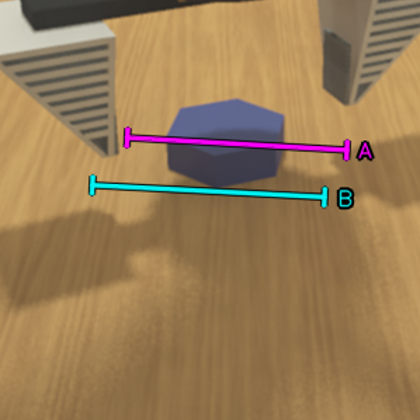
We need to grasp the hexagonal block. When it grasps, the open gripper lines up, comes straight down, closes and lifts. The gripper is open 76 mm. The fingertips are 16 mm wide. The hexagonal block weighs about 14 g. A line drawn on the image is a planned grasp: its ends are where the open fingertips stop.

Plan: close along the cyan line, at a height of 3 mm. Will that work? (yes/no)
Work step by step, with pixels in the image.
Open fingertips: (92, 185) and (324, 197)
Way in: clear.
The fingers overlap it by 10 mm from their tips.
They meet a corner or a slope.
That's too steep for friction to hold.
Answer: no
